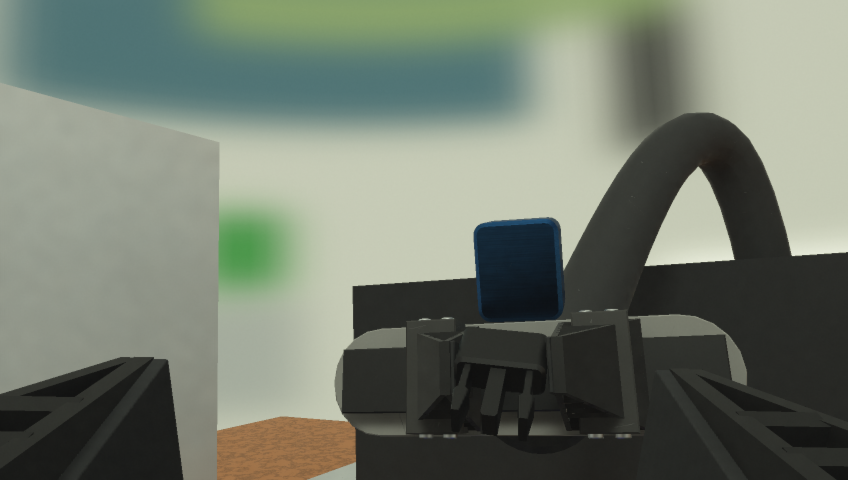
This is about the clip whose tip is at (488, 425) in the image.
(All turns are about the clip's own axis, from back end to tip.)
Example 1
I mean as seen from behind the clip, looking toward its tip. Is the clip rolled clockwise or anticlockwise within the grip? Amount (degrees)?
Anticlockwise, 8°

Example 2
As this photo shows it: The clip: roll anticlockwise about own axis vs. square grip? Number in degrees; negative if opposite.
-8

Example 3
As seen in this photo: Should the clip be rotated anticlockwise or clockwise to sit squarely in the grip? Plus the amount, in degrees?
Anticlockwise, 8°

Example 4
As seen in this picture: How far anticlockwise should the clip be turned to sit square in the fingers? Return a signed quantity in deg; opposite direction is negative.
8
